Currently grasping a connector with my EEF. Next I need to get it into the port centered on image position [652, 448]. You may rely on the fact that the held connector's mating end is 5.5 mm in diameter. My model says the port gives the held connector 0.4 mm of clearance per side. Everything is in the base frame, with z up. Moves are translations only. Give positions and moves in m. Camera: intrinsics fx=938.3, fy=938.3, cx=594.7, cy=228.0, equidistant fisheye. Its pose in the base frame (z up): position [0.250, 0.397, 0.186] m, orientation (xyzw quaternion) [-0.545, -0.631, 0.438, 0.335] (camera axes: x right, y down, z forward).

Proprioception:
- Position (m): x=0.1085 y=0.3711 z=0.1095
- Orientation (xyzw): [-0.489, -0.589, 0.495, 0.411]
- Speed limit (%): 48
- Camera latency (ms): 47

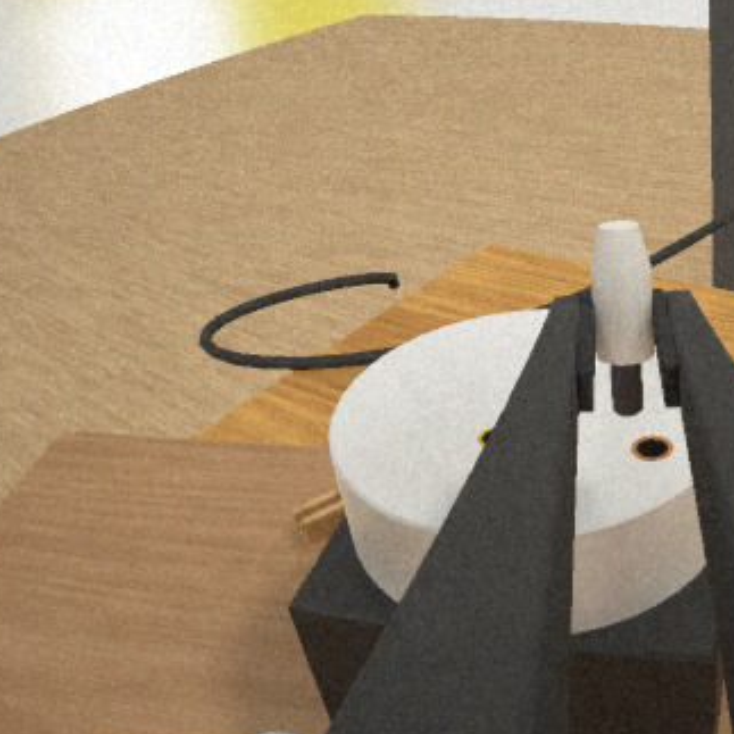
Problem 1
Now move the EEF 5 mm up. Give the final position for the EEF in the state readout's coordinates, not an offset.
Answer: x=0.1085 y=0.3711 z=0.1145

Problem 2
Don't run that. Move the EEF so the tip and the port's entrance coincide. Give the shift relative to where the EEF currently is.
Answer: x=-0.0130 y=0.0021 z=-0.0173
